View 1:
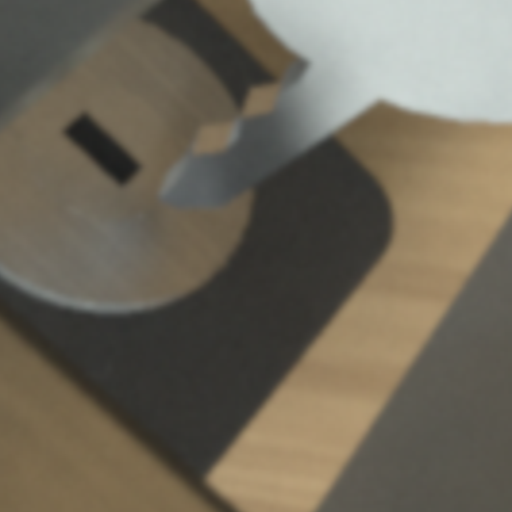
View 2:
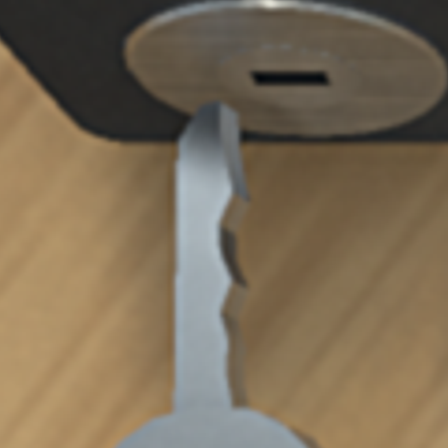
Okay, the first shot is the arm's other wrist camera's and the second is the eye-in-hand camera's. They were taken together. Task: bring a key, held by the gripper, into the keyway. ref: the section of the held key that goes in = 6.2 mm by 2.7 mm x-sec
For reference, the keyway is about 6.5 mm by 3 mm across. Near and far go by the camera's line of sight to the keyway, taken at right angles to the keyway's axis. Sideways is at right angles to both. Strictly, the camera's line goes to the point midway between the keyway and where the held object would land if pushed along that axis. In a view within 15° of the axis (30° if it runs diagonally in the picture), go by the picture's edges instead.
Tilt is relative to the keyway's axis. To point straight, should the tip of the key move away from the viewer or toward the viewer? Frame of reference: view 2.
toward

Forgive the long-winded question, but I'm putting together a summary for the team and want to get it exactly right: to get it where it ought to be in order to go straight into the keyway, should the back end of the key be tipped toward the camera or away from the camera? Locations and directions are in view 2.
Away

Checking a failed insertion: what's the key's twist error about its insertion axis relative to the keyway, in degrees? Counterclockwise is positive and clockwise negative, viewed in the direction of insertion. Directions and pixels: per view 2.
22°

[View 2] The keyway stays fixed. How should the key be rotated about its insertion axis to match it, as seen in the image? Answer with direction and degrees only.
clockwise 22 degrees

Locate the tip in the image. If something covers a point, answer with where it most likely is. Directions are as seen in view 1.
(173, 190)

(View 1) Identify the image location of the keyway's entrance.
(102, 149)

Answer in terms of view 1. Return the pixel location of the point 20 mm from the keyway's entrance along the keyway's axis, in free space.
(235, 43)

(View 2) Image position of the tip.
(219, 109)

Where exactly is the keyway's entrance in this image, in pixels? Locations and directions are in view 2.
(290, 78)

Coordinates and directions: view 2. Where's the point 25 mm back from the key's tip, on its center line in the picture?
(214, 398)

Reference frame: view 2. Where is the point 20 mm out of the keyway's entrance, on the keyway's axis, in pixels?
(289, 311)

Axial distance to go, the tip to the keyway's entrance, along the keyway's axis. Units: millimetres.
2.7 mm

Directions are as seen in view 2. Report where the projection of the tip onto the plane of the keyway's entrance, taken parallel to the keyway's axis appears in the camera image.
(219, 76)

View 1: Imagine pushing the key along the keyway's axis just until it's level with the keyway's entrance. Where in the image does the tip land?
(156, 203)

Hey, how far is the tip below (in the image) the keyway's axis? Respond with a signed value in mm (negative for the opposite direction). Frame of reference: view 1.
6.0

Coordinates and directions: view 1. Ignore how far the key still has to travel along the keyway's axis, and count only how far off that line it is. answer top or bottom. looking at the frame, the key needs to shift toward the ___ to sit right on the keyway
top
